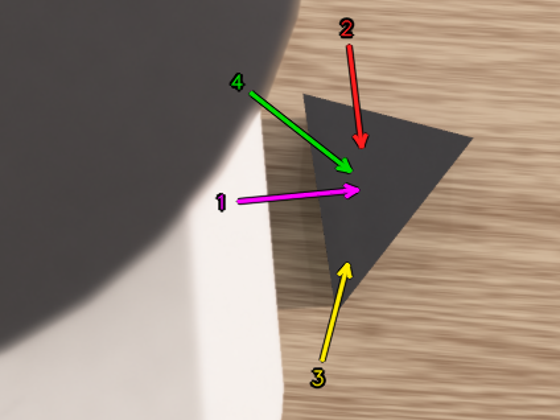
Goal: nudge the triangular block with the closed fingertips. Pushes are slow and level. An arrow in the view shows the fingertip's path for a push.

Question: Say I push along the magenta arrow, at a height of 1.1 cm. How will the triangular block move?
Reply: It slides along with almost no turn.

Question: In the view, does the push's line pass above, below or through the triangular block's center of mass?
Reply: Through it

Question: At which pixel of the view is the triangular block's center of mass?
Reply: [367, 186]

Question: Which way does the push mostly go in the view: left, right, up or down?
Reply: right

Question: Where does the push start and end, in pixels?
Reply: From [239, 201] to [356, 190]
